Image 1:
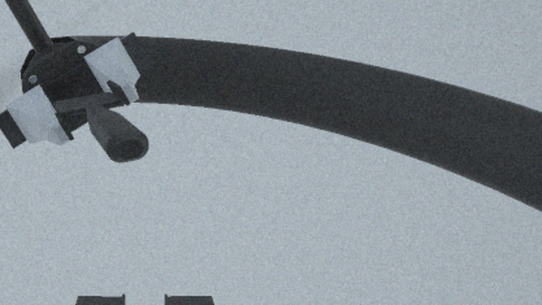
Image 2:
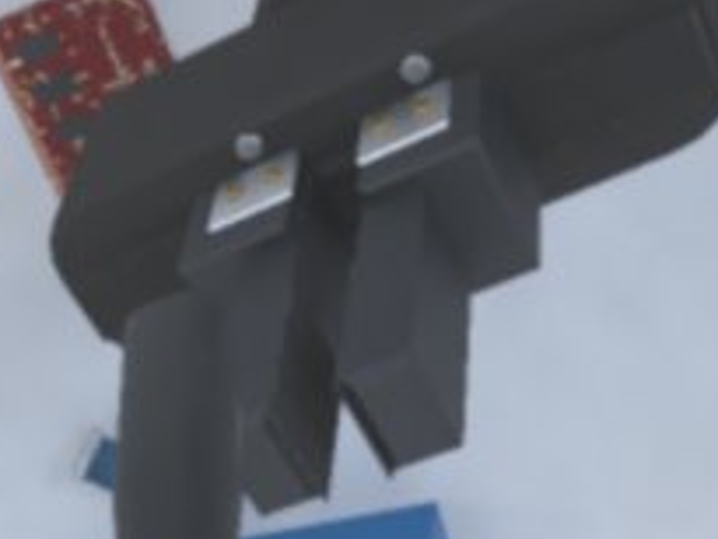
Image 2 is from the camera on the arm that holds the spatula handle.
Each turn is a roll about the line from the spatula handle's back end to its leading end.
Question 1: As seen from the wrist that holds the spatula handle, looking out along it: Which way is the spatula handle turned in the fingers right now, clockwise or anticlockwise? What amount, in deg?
Anticlockwise, 21.9°

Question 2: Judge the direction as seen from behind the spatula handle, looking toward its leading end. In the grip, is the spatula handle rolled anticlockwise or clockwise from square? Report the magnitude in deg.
Anticlockwise, 21.9°

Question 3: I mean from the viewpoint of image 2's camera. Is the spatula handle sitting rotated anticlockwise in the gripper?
Yes

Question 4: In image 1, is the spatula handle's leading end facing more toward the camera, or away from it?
Toward
